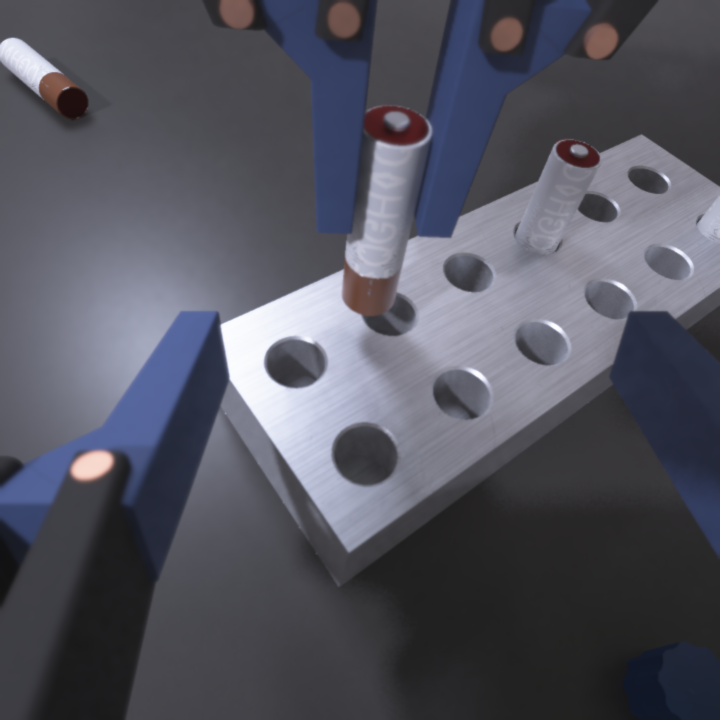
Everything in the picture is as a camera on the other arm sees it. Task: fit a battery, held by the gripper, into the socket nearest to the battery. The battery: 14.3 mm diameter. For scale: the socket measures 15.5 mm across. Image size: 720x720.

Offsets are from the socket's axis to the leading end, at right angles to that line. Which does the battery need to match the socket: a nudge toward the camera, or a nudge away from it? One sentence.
It needs a nudge away from the camera.

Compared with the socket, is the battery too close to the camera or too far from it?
Too close

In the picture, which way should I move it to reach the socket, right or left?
right

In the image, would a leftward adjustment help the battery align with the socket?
No

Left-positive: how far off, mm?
6.8 mm
